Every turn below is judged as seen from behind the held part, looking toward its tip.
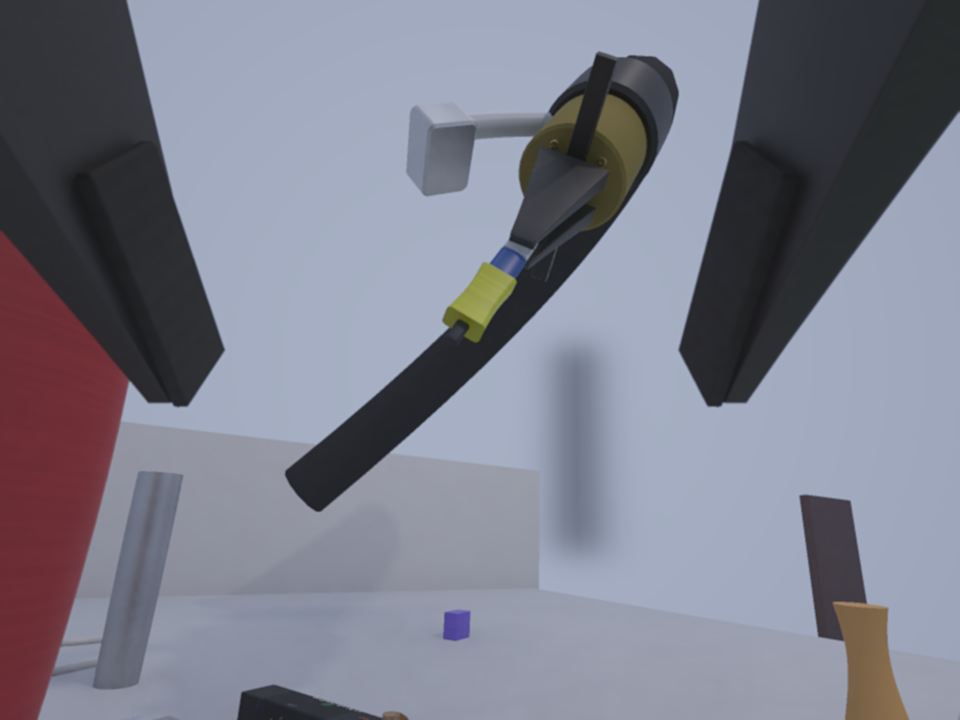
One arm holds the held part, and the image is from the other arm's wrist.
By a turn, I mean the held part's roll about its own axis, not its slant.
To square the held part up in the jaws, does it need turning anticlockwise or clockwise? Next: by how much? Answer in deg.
clockwise, 9.5°

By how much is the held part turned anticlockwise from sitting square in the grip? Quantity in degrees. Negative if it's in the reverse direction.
9.5
